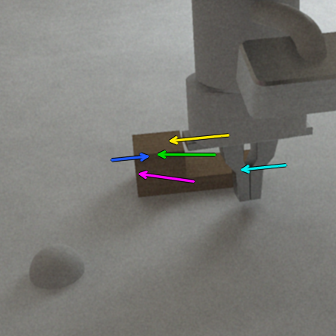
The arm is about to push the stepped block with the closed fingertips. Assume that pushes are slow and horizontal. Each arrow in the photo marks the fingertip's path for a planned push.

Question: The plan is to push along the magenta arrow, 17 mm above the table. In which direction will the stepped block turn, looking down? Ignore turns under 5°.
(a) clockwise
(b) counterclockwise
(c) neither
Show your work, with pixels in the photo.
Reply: The push goes from (193, 181) to (140, 173).
In the photo, it goes mostly left.
The center of mass is at (181, 165).
The push's line passes below the center of mass.
Pushing left, below the center of mass, turns it clockwise.
Answer: a
